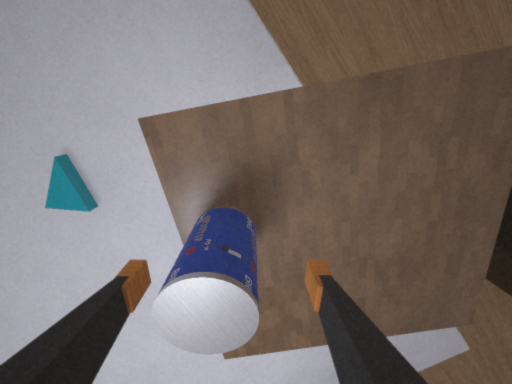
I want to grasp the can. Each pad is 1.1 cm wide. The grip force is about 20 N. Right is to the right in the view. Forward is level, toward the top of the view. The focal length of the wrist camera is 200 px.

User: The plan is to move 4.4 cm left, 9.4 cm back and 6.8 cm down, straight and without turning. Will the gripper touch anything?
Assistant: Yes.
